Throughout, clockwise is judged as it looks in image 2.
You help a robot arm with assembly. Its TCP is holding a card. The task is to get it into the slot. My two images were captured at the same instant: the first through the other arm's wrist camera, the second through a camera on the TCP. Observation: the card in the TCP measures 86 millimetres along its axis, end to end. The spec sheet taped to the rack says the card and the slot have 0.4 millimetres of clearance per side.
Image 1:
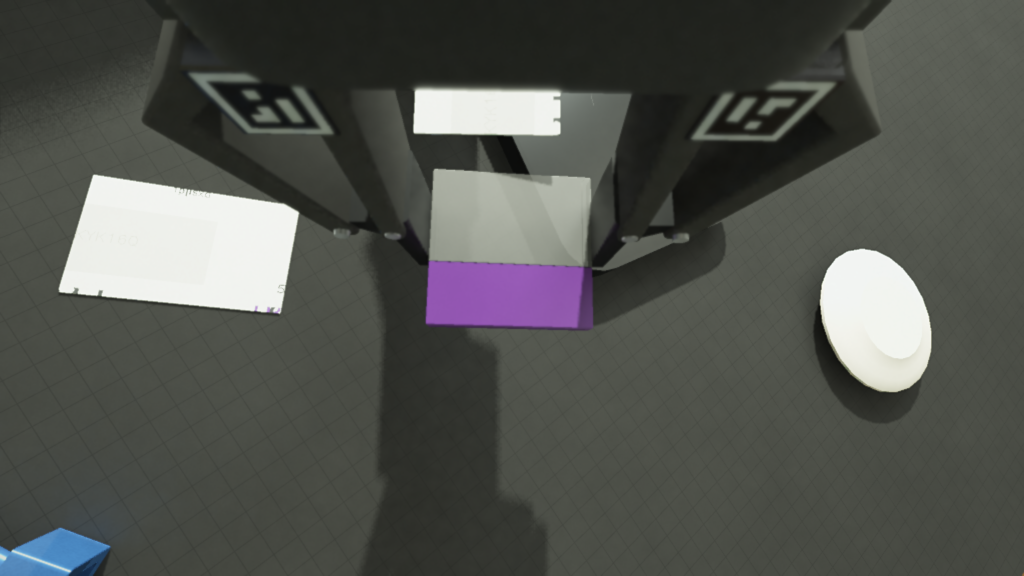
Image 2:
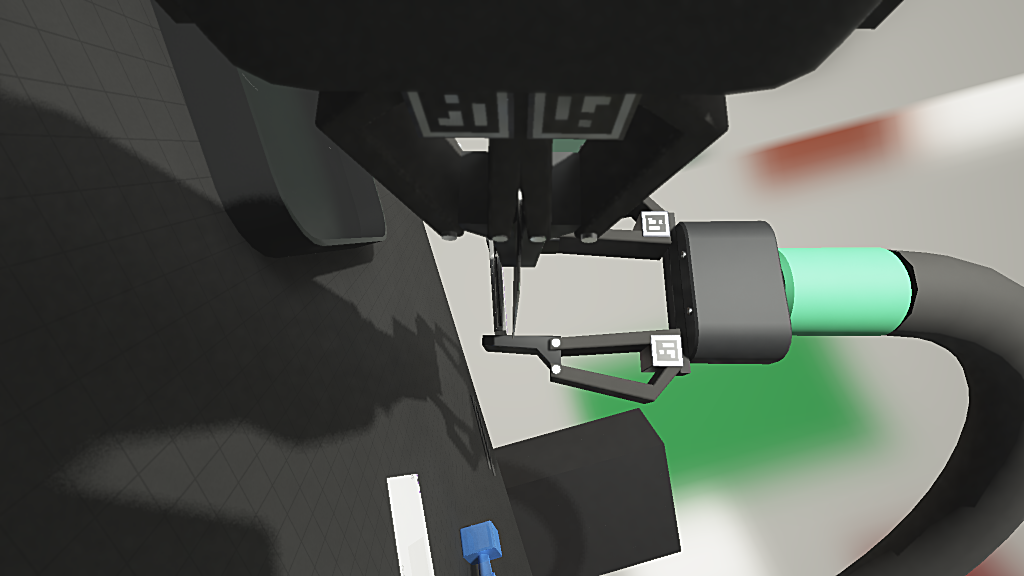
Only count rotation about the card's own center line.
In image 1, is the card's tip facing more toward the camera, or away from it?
Toward
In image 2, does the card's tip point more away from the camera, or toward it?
Away
